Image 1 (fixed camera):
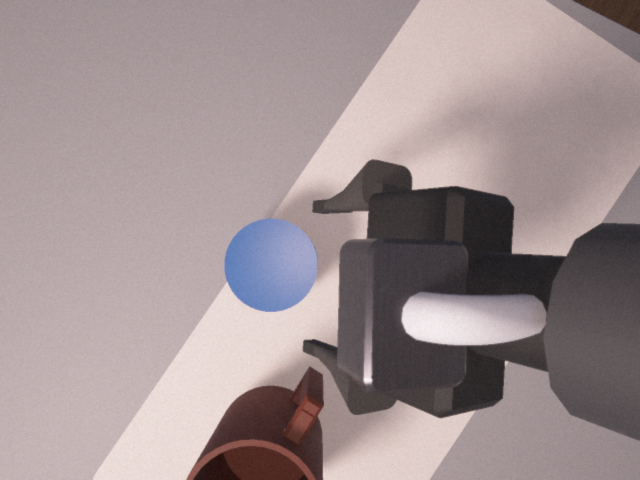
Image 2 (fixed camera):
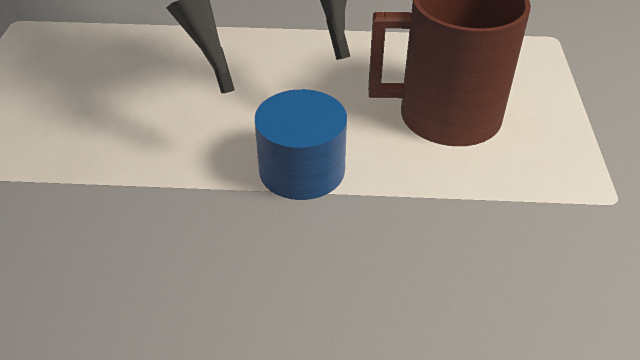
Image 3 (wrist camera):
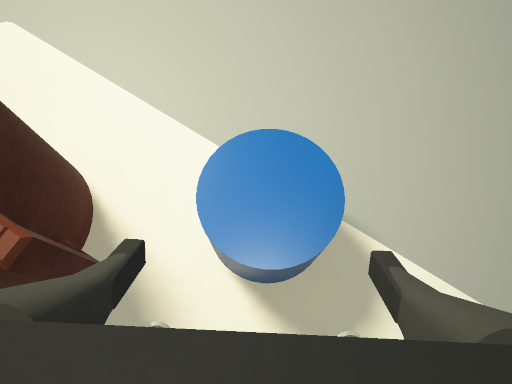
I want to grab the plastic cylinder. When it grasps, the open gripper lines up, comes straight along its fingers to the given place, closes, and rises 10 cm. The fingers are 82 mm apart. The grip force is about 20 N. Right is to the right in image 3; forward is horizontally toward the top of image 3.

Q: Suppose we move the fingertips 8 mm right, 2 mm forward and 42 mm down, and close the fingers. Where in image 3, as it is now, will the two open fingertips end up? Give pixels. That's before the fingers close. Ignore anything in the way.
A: (187, 263) and (360, 272)

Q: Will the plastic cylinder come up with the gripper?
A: No.

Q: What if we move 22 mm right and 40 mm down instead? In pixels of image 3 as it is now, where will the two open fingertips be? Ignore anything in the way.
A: (216, 268) and (392, 276)

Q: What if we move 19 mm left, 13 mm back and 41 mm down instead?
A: (126, 296) and (305, 305)

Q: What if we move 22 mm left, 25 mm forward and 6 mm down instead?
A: (102, 193) and (305, 202)

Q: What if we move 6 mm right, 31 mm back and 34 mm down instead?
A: (173, 339) and (367, 349)
